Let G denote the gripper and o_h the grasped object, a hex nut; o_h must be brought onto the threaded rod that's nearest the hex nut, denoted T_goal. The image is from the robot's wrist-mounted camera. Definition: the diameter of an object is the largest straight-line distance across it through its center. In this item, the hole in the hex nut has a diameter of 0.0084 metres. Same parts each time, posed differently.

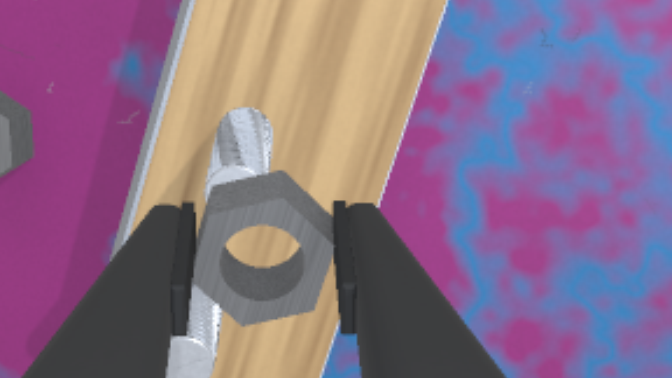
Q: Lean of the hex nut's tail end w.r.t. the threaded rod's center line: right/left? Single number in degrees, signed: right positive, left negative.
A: 2

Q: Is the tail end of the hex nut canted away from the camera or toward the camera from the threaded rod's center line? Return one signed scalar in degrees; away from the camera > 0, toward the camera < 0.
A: 4

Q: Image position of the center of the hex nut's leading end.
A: [262, 231]

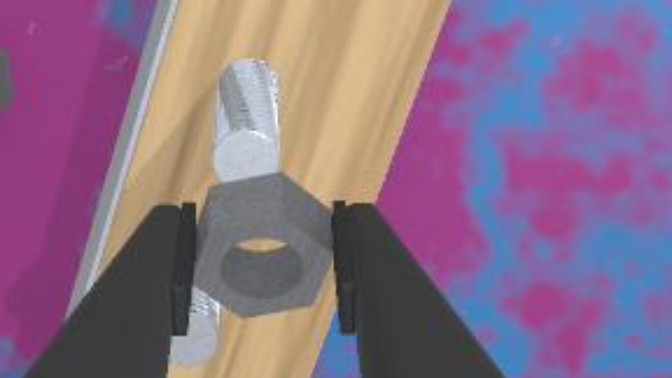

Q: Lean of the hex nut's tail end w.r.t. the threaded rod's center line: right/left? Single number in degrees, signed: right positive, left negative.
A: 1

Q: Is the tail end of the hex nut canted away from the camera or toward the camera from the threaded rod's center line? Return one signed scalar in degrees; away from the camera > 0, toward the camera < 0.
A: 16

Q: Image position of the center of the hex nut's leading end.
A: [261, 221]
